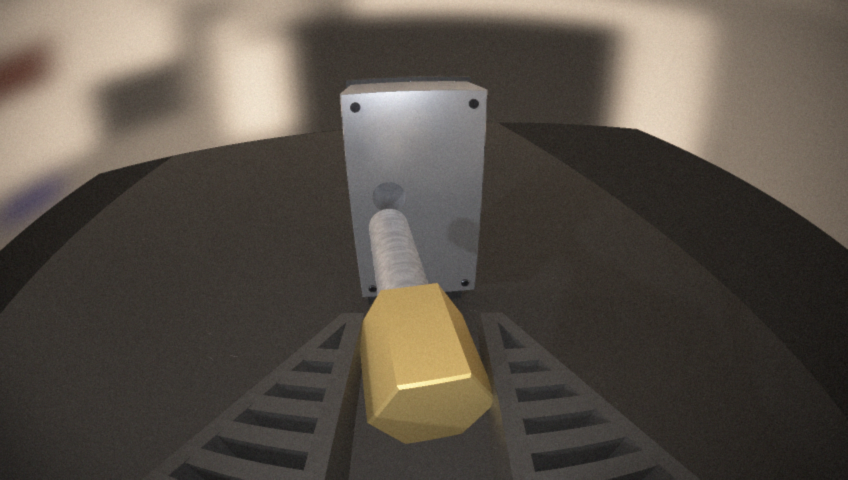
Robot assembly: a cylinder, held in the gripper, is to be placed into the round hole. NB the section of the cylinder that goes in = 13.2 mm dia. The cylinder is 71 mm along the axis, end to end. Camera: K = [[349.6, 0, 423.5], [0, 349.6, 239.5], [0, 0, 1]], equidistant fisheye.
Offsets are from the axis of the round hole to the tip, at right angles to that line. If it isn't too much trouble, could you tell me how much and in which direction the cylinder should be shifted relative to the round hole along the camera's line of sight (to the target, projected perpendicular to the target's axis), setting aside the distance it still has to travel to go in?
2 mm away from the camera
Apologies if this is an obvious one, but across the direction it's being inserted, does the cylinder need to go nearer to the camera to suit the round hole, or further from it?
further
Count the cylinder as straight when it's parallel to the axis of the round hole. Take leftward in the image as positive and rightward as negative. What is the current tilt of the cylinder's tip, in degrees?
5.8°
